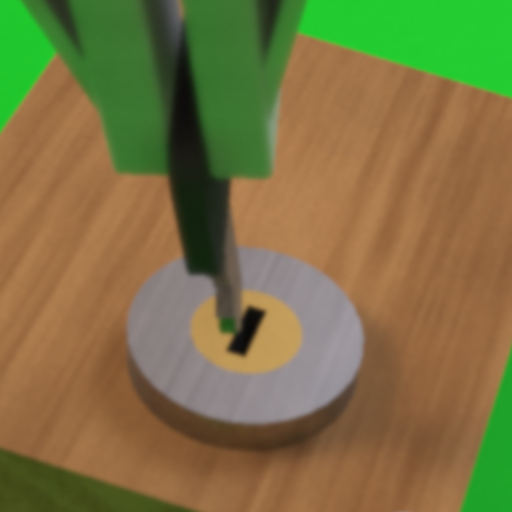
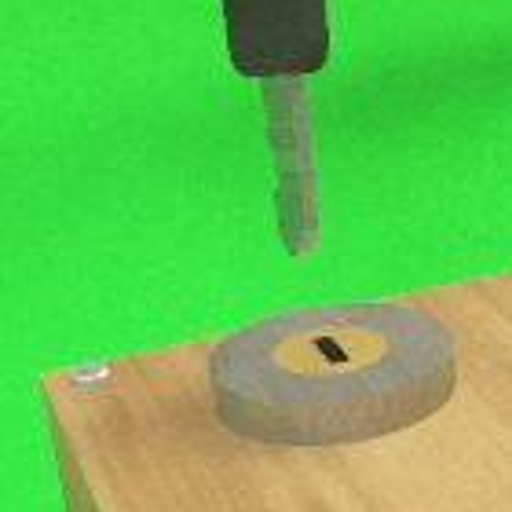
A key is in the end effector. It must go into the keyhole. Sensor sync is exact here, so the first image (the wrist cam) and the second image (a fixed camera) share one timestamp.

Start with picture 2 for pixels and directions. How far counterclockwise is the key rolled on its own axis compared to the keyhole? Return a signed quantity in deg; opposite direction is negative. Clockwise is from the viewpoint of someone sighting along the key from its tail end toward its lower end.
+14
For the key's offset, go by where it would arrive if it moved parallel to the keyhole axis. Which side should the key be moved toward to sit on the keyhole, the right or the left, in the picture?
right
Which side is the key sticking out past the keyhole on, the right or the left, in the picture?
left
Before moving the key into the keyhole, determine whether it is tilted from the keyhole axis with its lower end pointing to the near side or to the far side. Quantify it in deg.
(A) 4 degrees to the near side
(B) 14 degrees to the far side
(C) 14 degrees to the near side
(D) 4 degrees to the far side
C
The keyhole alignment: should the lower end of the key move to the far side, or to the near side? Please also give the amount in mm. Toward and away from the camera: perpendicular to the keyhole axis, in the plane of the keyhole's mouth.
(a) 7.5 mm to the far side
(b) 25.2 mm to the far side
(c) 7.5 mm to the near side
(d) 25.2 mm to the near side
c
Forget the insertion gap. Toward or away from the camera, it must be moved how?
Toward the camera
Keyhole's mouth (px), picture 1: [246, 331]
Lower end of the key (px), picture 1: [232, 321]
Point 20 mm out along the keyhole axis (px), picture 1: [259, 208]
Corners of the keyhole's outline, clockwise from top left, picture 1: [247, 305], [267, 311], [245, 357], [225, 351]
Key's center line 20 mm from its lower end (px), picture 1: [215, 216]
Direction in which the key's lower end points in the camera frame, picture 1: [0.00, 0.38, 0.92]
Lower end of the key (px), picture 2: [299, 254]
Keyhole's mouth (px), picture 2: [330, 350]
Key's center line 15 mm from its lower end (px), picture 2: [285, 128]
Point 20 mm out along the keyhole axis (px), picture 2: [311, 189]
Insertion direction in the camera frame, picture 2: [0.08, 0.90, 0.43]
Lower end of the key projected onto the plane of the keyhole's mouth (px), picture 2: [308, 328]
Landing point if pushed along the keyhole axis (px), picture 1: [227, 376]
